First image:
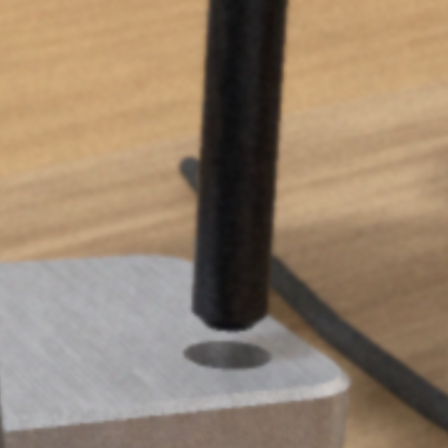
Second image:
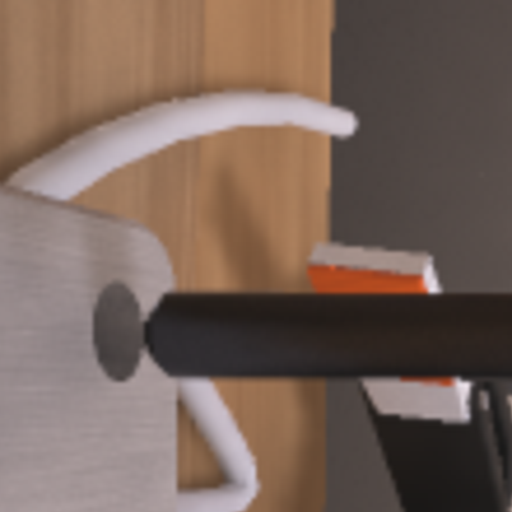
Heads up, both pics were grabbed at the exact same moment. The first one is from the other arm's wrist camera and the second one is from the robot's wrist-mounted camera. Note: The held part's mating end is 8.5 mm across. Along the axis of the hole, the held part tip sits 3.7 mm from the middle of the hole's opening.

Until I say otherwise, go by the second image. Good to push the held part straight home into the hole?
Yes. It's lined up and straight, so push it straight in.
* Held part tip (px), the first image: (228, 324)
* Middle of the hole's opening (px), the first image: (227, 354)
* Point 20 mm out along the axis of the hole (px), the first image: (240, 180)
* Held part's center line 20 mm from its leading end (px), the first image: (239, 147)
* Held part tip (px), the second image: (158, 334)
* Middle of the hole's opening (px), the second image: (119, 331)
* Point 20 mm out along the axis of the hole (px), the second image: (322, 332)
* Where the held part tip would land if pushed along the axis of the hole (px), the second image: (121, 334)
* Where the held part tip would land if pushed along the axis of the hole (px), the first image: (226, 356)
